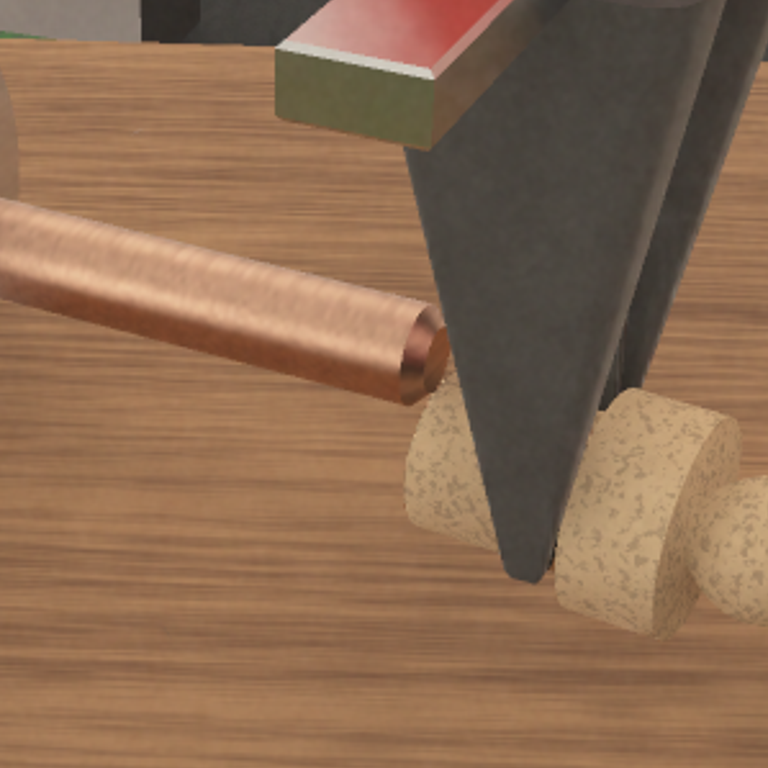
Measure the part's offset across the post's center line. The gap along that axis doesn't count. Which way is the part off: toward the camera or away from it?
Away from the camera, 6.5 mm.
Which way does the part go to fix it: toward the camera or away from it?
Toward the camera, 6.5 mm.
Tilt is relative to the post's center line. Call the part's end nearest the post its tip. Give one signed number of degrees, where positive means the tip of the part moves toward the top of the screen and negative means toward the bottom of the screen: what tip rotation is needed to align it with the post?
-2
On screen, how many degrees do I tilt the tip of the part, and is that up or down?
2°, down
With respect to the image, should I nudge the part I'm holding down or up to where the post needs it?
up
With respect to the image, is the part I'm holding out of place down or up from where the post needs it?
down
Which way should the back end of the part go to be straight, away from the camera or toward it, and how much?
Away from the camera, 3 degrees.
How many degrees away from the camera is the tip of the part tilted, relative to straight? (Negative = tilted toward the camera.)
3°
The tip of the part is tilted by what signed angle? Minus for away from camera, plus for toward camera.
-3°
